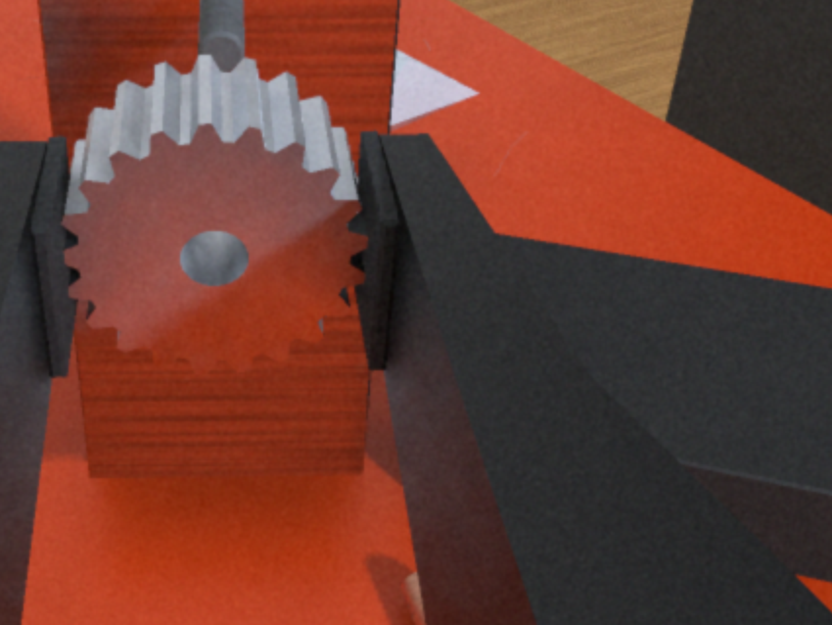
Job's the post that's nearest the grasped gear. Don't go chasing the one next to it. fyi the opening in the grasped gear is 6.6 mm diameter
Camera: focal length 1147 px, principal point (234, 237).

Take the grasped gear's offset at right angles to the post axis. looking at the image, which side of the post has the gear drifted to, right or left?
left
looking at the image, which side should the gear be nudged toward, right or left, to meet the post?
right
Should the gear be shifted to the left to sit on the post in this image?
No
